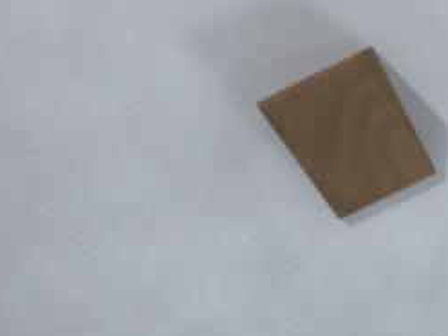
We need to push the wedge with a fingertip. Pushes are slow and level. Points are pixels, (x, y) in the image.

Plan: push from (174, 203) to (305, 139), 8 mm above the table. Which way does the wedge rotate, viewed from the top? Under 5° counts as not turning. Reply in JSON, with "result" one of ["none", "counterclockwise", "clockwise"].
{"result": "none"}
